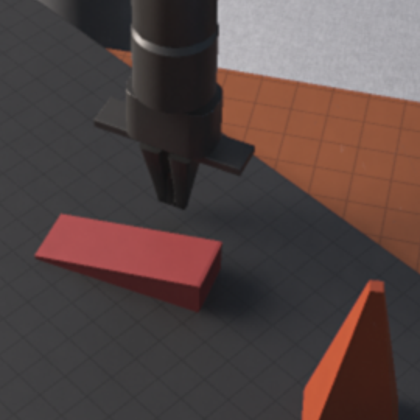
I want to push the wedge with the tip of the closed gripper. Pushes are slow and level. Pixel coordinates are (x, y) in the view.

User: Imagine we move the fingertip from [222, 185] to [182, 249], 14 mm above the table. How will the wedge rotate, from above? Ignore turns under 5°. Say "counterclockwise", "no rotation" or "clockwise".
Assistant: clockwise
